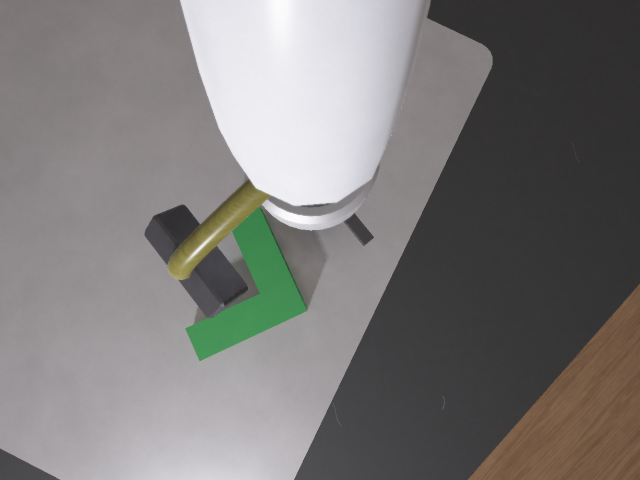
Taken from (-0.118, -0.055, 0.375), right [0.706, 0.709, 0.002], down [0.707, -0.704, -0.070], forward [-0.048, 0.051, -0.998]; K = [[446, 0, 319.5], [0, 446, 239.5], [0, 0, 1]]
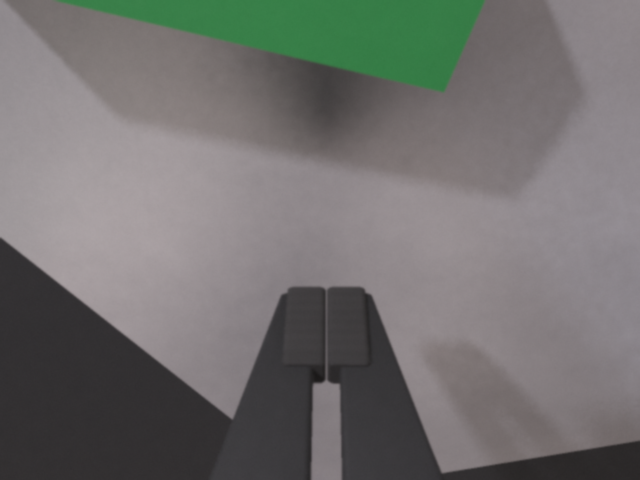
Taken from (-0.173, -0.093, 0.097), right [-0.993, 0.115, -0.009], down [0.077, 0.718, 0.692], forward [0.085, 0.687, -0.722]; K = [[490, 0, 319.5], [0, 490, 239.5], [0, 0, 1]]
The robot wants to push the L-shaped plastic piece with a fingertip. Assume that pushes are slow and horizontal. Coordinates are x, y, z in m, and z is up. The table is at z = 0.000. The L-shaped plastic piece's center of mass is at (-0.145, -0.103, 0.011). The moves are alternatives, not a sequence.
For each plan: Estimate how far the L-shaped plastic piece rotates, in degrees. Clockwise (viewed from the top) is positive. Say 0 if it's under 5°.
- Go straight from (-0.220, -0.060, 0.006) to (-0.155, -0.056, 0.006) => 28
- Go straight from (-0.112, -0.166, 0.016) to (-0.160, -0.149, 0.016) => 30
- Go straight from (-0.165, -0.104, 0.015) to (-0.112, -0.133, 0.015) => -16
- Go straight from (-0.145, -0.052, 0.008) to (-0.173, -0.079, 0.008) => -22
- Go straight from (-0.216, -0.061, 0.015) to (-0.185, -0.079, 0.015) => 0
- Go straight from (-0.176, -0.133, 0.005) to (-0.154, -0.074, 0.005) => 11
